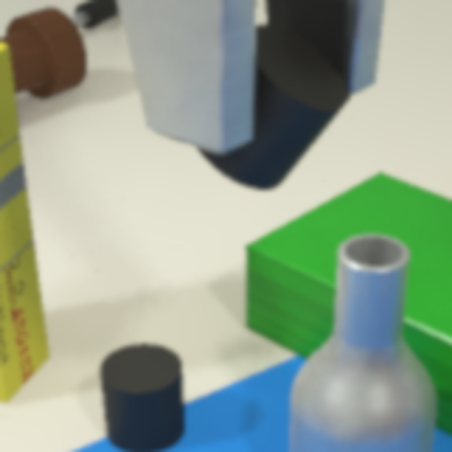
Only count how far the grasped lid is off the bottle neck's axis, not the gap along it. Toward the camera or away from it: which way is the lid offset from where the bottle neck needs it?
Toward

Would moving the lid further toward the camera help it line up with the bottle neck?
No

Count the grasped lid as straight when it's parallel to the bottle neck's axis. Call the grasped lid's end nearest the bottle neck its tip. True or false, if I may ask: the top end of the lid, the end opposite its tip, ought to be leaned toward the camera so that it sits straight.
False

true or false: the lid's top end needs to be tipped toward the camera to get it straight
false

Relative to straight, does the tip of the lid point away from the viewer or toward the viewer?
away

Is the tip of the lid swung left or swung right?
It's swung left.

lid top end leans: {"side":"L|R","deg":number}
{"side":"R","deg":32}

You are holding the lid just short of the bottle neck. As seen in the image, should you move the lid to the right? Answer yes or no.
Yes

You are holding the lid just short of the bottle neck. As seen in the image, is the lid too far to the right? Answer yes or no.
No
